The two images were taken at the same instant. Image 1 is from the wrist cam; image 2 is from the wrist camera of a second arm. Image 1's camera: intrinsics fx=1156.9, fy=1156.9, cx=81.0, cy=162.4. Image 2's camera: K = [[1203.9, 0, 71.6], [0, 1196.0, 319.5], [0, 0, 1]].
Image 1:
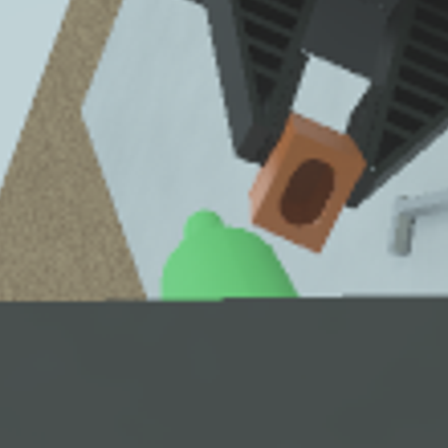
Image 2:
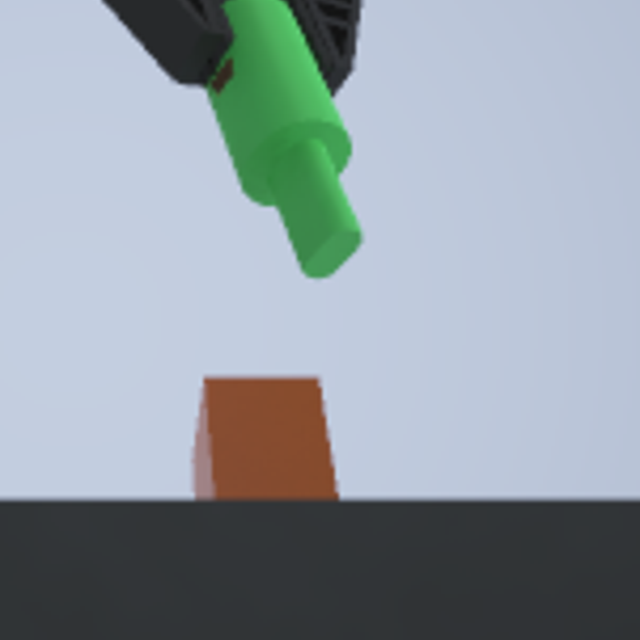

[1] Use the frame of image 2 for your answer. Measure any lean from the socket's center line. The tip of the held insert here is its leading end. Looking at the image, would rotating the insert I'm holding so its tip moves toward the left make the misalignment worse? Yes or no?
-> No

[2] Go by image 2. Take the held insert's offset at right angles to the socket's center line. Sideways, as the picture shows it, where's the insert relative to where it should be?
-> Too far right

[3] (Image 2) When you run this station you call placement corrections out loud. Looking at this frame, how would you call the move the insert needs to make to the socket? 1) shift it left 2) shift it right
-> 1

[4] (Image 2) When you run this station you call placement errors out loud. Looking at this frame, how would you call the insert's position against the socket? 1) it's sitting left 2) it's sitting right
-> 2

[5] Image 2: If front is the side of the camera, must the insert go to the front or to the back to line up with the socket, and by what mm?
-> To the front, 9 mm.

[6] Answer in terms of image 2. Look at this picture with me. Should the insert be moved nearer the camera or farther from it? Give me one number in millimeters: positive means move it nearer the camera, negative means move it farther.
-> +9 mm

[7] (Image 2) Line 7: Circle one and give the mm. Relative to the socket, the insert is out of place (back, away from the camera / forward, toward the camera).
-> Back, away from the camera, 9 mm
